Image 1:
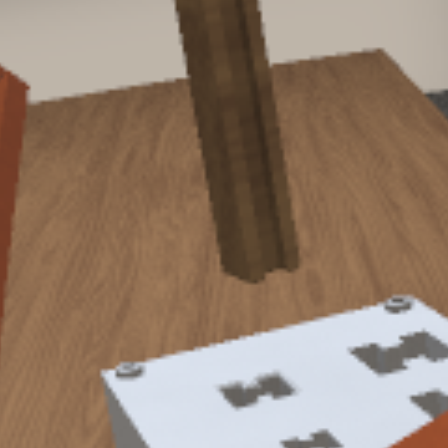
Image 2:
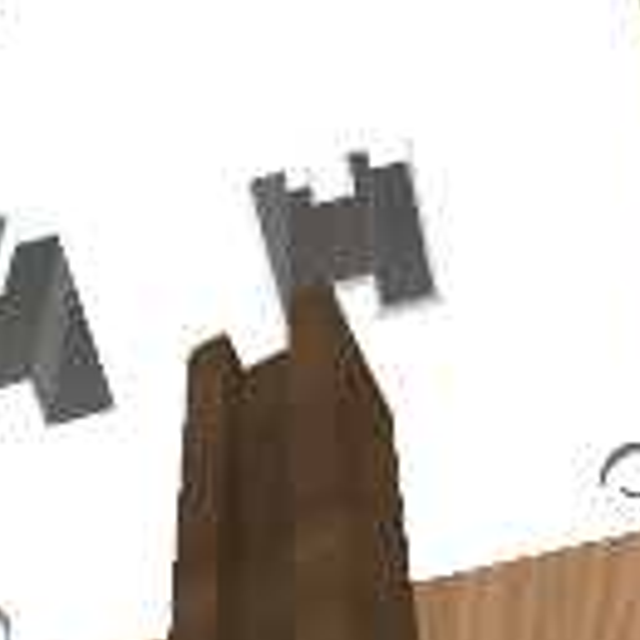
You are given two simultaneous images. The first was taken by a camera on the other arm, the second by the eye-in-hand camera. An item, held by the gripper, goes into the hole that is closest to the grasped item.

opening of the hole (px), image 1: (258, 389)
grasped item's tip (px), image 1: (261, 271)
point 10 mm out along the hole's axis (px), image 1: (250, 342)
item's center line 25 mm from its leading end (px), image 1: (241, 147)
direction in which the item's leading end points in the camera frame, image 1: [0.17, 0.92, 0.35]
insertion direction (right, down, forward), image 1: [0.16, 0.93, 0.32]
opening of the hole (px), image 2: (344, 242)
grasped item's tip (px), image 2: (292, 379)
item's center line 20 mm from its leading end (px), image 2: (295, 498)
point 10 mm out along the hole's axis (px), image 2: (346, 291)
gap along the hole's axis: 24 mm
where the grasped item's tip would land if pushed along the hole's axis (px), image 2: (292, 254)
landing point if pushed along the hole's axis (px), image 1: (278, 384)
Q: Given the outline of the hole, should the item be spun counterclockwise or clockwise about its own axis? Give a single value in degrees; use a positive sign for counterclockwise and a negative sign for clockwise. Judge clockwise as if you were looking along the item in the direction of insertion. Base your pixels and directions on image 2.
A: -13
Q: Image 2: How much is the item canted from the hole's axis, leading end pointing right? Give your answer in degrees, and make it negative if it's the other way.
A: -1
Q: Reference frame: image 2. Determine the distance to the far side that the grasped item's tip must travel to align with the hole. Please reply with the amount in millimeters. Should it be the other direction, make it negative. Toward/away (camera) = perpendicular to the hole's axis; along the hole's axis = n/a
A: -1
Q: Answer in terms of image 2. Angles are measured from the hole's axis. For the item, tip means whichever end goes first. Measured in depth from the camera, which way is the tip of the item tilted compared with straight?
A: Away from the camera
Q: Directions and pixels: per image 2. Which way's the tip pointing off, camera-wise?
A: Away from the camera.
